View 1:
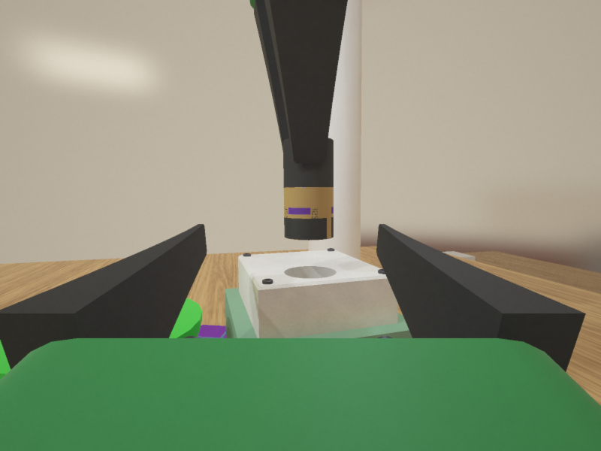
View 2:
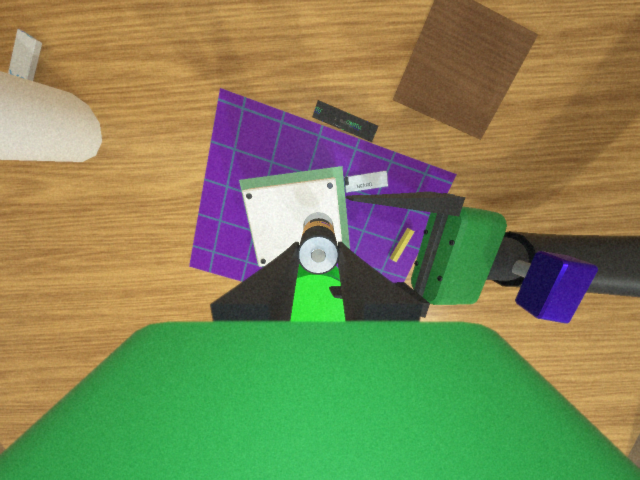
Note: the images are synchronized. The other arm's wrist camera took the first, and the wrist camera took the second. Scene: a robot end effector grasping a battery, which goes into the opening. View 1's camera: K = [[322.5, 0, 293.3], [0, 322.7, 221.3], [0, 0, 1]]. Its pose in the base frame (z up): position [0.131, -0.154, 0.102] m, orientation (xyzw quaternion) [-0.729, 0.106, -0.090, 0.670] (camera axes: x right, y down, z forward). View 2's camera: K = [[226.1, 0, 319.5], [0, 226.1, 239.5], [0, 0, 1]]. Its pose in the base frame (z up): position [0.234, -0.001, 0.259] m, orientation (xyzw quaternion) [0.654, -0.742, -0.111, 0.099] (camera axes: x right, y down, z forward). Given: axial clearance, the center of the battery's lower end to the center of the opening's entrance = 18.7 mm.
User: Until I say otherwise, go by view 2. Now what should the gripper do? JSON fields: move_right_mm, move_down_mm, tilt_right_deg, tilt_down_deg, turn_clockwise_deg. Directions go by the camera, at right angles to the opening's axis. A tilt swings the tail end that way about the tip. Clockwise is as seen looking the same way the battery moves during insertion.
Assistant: {"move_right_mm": -0.4, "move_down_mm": -0.6, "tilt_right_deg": 0, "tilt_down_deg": 0, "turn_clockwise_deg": 0}
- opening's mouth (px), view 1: [310, 271]
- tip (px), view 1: [308, 237]
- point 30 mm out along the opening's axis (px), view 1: [309, 215]
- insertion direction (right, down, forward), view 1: [0.01, 1.00, 0.08]
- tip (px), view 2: [318, 233]
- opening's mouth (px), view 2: [318, 227]
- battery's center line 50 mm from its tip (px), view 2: [318, 255]
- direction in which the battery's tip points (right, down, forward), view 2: [0.00, -0.29, 0.96]
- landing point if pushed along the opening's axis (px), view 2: [318, 228]
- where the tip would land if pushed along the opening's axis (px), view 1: [309, 272]
